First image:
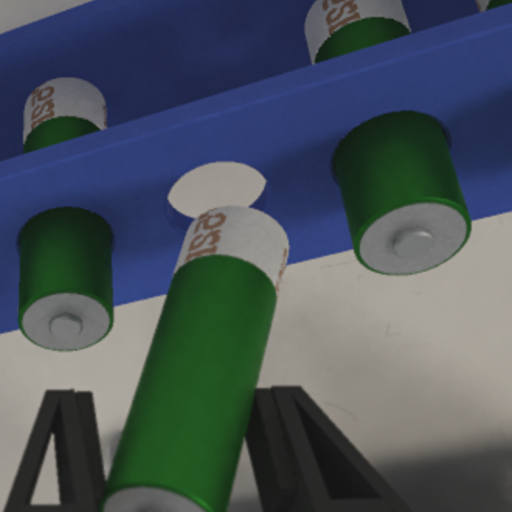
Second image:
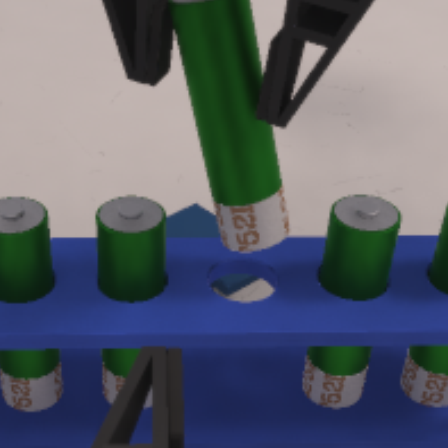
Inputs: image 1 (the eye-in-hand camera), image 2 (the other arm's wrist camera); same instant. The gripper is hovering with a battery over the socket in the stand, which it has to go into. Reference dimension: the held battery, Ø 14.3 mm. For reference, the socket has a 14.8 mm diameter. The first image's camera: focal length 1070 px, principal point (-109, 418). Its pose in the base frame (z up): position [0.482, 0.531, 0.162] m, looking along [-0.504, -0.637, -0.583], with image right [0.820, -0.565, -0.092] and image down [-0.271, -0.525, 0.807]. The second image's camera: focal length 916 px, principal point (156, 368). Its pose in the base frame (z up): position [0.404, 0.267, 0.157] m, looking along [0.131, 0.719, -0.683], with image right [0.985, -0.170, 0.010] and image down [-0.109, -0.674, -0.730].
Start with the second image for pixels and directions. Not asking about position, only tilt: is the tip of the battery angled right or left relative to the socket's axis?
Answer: right
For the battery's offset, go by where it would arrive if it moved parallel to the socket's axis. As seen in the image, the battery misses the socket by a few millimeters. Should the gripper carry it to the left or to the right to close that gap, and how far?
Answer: To the left, 2 mm
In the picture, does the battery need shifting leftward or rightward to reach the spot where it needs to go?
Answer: It needs shifting leftward.
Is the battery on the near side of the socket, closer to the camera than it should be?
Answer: No
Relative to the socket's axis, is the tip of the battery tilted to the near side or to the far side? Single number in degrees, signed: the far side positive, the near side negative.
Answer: -6
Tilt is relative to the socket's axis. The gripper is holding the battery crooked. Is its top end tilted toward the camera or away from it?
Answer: away
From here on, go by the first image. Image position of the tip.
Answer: (236, 243)
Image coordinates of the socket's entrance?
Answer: (217, 202)
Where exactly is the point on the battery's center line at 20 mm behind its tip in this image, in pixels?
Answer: (209, 342)
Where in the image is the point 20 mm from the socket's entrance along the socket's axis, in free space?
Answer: (230, 301)
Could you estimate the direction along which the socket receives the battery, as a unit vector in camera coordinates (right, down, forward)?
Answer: [0.09, -0.81, 0.58]
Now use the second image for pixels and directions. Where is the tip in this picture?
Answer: (256, 235)
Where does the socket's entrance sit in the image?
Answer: (242, 278)
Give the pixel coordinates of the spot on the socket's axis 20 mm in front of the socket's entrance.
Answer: (250, 199)
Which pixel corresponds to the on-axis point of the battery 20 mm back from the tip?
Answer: (238, 146)
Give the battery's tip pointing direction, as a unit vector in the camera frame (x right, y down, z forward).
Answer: [0.23, 0.79, 0.56]
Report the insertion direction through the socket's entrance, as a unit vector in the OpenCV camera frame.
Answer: [-0.01, 0.73, 0.68]
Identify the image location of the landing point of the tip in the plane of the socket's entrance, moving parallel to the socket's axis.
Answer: (251, 275)
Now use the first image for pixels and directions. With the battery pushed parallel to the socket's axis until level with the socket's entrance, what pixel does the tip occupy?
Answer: (230, 193)
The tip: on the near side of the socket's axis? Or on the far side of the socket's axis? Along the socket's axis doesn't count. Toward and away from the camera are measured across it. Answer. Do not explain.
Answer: near side
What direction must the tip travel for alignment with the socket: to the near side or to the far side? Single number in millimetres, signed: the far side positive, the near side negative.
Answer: +1
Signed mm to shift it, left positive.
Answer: 2 mm
